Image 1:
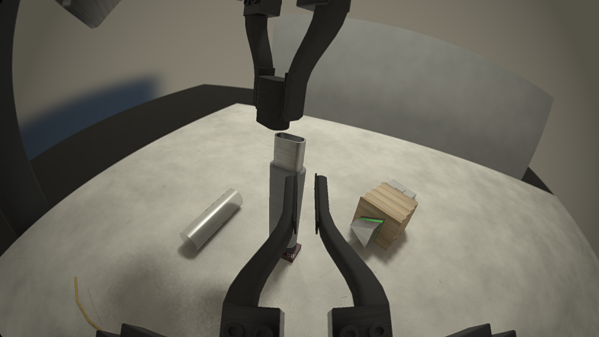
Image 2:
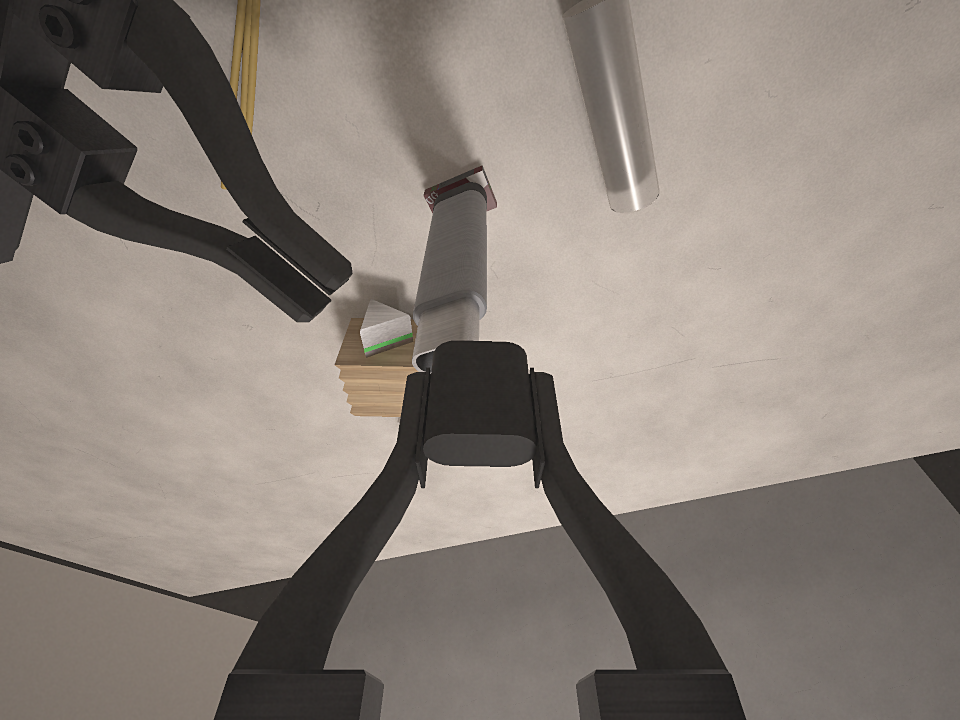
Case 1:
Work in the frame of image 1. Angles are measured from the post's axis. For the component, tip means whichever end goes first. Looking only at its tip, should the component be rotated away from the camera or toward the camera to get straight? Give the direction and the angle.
Away from the camera, 2°

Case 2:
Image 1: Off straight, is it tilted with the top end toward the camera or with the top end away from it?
Top away

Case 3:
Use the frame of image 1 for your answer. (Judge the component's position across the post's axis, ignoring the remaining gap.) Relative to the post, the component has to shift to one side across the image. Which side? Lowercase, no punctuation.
right

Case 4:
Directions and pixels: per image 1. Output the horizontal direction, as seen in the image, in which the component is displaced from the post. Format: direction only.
left

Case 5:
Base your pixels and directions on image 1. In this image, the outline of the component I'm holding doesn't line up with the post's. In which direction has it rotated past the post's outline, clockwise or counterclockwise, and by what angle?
Clockwise, 25°.

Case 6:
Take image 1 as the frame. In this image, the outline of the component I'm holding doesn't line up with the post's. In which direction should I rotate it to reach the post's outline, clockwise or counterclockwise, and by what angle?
Counterclockwise, 25°.

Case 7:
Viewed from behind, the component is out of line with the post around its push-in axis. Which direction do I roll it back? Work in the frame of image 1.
Counterclockwise

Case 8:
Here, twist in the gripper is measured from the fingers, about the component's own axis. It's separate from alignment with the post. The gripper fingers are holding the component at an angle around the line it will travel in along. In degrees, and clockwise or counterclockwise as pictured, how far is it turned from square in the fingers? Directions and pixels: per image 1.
2 degrees, clockwise

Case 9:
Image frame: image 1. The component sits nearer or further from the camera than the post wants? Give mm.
Further, 3.2 mm.

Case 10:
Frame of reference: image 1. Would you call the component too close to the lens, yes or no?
No
